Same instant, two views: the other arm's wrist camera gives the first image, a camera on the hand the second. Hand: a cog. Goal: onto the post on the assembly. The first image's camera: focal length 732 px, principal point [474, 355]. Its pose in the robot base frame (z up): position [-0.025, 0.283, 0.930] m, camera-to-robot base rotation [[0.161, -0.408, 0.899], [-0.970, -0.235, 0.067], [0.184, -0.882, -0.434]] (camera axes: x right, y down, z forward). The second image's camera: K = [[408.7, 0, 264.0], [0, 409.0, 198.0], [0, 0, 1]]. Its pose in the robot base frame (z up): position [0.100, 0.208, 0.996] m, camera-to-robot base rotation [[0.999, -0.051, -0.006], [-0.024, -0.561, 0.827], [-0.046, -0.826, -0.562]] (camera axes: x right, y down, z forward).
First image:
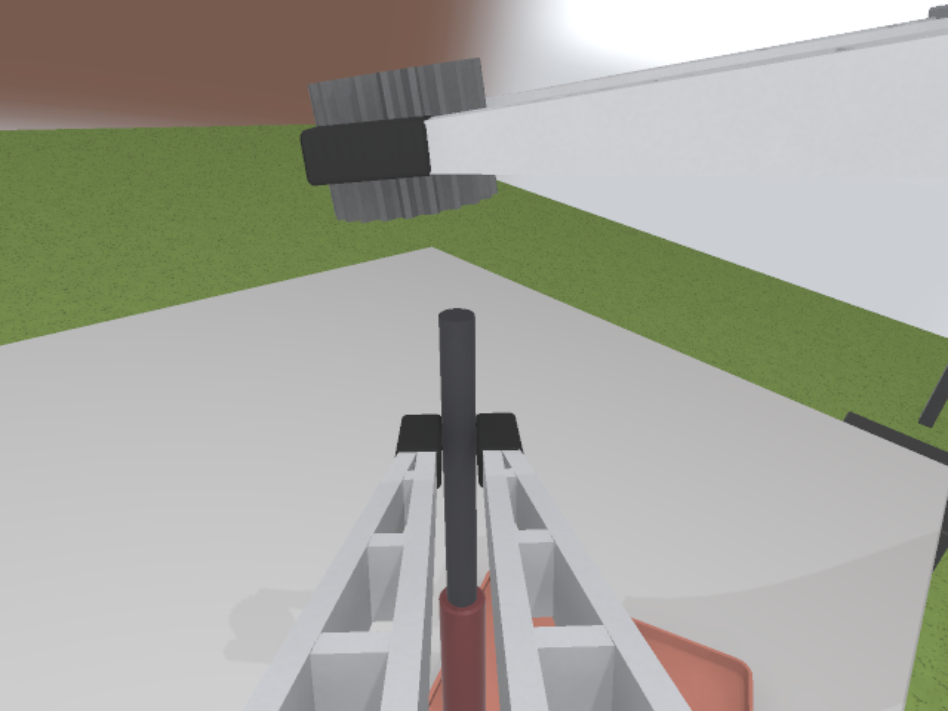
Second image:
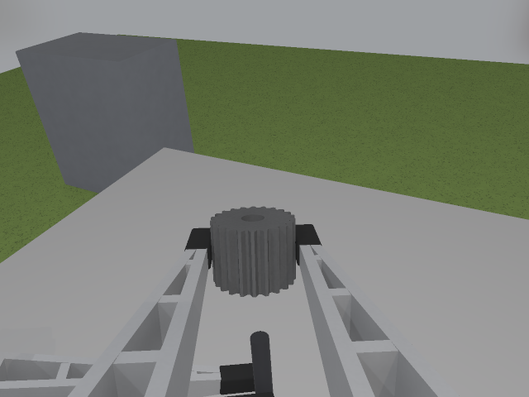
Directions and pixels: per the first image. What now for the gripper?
Tilt the cog's rear end 8° right and 4° towards the camera, pivoting on its leading end. Move the cog 6.3 mm right and 1.1 mm towards the camera. Then push it straight on.
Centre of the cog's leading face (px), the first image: [417, 202]
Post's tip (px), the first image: [456, 314]
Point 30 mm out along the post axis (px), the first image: [453, 141]
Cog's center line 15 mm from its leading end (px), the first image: [400, 109]
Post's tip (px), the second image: [259, 337]
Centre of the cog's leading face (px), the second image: [254, 277]
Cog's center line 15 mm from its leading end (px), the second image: [253, 235]
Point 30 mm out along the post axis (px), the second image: [253, 261]
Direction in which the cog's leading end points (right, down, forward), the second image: [0.02, 0.97, 0.25]
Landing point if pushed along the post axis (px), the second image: [258, 325]
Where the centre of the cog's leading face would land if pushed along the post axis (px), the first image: [421, 313]
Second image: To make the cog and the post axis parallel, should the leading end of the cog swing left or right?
Right
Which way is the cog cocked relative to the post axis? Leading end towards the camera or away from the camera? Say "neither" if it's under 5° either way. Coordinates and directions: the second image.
Towards
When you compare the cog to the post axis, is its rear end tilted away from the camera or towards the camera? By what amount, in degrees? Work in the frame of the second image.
8° away
